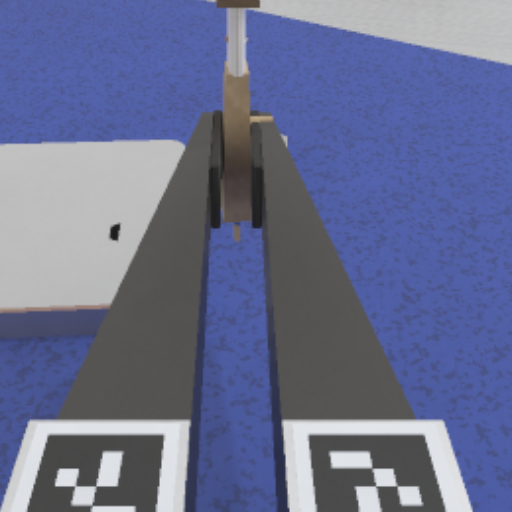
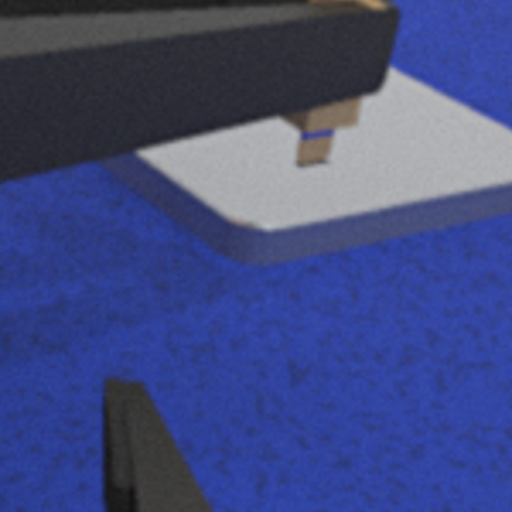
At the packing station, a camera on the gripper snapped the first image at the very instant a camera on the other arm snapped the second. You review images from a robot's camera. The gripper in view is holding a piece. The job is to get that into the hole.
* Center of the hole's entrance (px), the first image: (114, 231)
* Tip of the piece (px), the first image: (236, 234)
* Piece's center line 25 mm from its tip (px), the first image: (236, 131)
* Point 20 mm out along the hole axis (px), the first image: (110, 164)
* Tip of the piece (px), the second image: (309, 160)
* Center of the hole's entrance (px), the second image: (311, 162)
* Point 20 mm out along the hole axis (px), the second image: (332, 61)
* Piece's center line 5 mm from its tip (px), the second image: (316, 131)
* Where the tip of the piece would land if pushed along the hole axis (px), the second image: (288, 262)
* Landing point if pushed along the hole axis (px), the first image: (236, 303)
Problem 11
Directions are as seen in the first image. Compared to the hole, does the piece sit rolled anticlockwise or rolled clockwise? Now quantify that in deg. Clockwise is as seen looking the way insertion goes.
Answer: Hard to tell from this view: somewhere between 10° clockwise and 21° anticlockwise. I'd look again from closer, or from another side.
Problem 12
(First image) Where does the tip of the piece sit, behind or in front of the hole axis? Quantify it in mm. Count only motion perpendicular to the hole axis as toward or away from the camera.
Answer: 32 mm in front
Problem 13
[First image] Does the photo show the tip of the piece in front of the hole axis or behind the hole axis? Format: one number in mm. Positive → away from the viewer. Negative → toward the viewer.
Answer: -32
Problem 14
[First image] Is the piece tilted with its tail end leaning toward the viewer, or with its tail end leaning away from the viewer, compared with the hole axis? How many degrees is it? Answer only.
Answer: 0°
